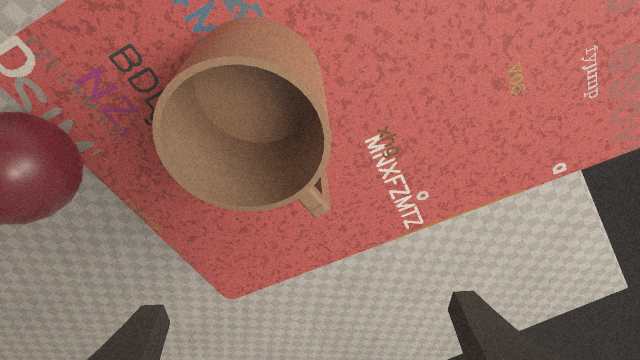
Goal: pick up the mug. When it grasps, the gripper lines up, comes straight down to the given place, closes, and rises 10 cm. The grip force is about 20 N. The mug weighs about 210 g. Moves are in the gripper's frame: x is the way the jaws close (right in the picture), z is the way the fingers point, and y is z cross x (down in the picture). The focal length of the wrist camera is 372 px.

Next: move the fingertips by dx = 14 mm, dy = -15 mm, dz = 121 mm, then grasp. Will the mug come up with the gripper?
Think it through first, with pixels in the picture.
Open fingertips: (252, 96) and (406, 93)
Their height above the table: 48 mm
Way in: clear.
The fingers overlap it by 28 mm from their tips.
Width at the pads: 7 mm
Once gripped, the pads press on it head-on.
Weight: about 210 g
Center of mass: (259, 113), 40 mm horizontally from the middle of where it's gripped
The pads can hold that.
Answer: Yes.

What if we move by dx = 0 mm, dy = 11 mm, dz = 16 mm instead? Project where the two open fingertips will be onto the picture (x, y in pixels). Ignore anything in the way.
(188, 292) and (428, 282)

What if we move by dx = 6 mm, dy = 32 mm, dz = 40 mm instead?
(226, 276) and (418, 268)

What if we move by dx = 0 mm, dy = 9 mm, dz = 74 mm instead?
(216, 185) and (394, 179)

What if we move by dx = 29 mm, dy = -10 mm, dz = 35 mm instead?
(270, 206) and (501, 198)
